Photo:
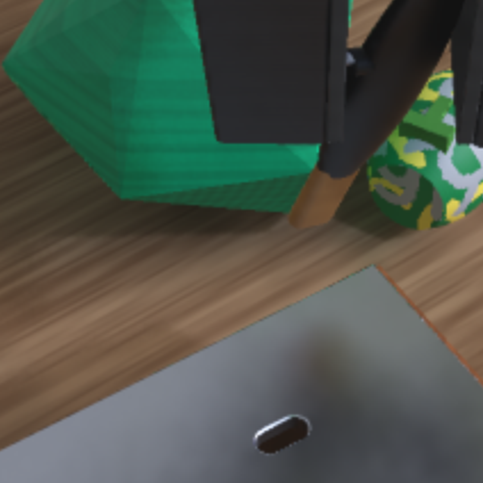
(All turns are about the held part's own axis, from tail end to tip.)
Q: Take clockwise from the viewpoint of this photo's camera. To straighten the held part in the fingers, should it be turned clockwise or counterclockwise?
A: Clockwise

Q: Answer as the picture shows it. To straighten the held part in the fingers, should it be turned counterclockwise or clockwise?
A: Clockwise
